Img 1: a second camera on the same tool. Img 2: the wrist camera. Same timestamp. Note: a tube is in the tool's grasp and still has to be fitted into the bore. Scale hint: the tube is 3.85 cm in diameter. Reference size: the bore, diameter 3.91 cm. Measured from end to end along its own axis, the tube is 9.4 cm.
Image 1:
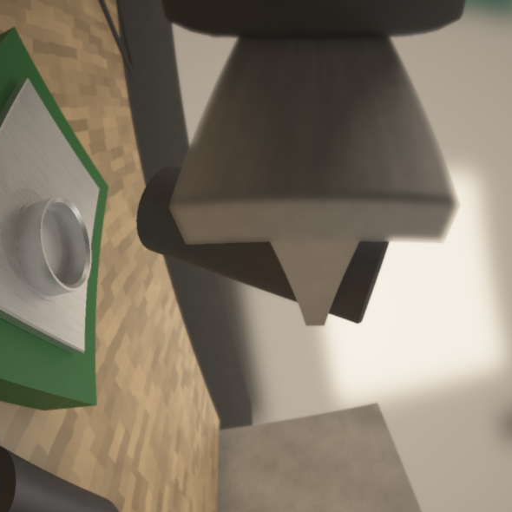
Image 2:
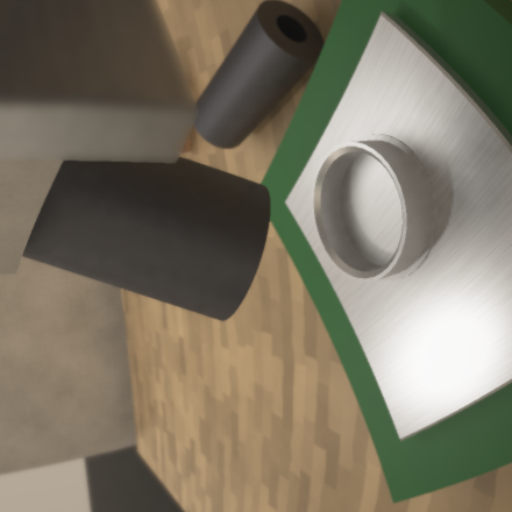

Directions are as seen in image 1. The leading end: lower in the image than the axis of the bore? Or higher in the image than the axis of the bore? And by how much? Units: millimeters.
3.8 mm higher
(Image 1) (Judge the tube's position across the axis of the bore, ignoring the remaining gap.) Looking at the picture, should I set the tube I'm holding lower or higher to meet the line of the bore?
lower
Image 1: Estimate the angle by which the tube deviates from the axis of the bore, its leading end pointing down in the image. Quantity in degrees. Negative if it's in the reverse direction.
-23
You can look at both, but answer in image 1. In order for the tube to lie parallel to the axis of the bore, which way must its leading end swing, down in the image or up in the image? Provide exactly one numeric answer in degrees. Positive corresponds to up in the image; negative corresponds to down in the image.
-23
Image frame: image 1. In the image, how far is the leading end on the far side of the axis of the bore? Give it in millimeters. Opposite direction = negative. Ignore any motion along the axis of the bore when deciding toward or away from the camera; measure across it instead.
3.8
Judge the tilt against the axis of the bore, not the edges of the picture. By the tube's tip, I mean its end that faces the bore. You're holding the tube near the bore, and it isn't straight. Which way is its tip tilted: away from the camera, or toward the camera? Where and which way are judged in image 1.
away
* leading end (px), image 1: (165, 208)
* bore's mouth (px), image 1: (68, 242)
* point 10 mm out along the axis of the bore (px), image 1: (86, 237)
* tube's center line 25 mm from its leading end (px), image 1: (213, 222)
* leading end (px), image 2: (241, 252)
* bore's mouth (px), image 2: (354, 212)
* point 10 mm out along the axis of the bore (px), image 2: (334, 216)
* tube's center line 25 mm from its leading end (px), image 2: (156, 224)
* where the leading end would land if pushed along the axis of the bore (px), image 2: (362, 227)
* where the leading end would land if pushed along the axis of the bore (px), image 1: (70, 233)
